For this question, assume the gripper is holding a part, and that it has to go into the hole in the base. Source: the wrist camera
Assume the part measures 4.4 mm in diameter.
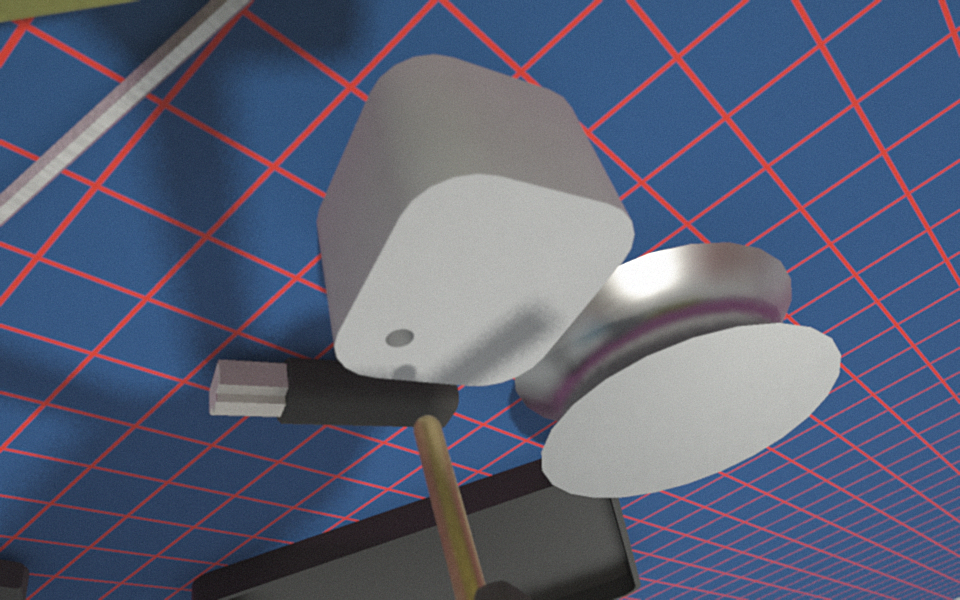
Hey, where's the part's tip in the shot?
(424, 418)

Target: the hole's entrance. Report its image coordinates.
(399, 338)

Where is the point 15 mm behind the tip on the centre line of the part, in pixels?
(447, 504)

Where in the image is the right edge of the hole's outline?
(414, 335)

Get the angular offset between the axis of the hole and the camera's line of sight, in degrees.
53

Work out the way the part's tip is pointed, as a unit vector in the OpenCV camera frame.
[-0.27, -0.74, 0.62]

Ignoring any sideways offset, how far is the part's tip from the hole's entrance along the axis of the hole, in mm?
16.0 mm

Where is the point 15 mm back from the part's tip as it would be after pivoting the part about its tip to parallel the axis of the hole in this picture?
(443, 505)

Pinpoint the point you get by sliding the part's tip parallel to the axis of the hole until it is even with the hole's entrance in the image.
(406, 338)

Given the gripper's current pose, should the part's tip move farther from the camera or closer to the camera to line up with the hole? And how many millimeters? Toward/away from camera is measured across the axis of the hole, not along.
0.6 mm closer

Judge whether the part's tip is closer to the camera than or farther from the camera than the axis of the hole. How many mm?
0.6 mm farther

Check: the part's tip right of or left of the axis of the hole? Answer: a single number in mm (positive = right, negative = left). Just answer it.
1.2

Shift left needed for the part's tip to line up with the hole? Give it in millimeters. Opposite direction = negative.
1.2

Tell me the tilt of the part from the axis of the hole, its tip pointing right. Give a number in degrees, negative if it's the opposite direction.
-2

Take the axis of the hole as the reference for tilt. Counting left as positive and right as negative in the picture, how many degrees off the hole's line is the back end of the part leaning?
-2°
